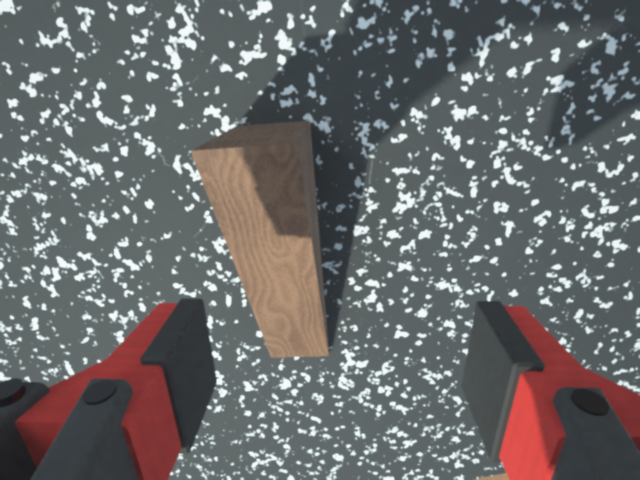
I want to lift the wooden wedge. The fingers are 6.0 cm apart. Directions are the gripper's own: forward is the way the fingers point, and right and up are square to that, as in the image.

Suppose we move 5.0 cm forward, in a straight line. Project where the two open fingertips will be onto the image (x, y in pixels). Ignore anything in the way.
(253, 250) and (422, 250)

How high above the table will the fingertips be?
2.2 cm

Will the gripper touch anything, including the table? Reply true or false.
true
